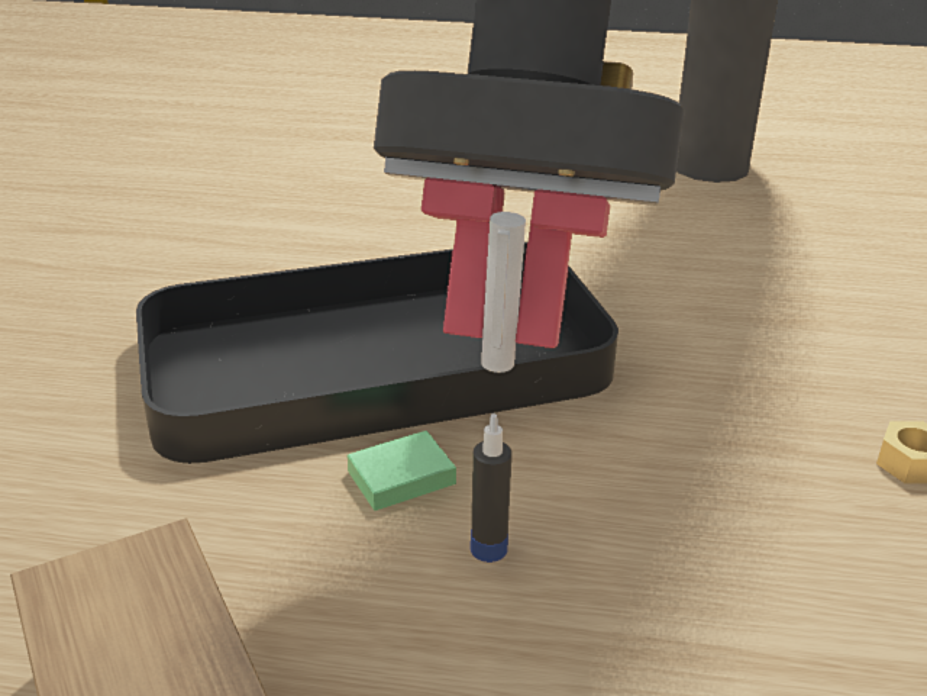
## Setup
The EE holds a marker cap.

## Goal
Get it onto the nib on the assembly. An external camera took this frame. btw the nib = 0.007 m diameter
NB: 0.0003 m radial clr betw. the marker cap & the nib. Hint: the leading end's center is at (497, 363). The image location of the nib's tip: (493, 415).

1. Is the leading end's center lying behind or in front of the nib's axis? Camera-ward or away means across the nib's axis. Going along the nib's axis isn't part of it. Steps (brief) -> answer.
Leading end at (497, 363), nib at (493, 415)
Gap along the axis ≈ 19.2 mm
Pushed straight on, it lands at (495, 408)
Its miss has a component of 7.0 px away from the viewer
Scale that way ≈ 1.69 px/mm
Offset = 7.0 / 1.69 = 4.1 mm
Answer: Behind
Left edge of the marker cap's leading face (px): (481, 362)
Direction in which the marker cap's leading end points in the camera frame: [-0.04, 0.85, 0.53]
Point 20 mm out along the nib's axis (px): (495, 368)
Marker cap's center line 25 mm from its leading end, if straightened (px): (500, 300)
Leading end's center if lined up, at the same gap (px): (495, 370)
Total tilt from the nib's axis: 2°
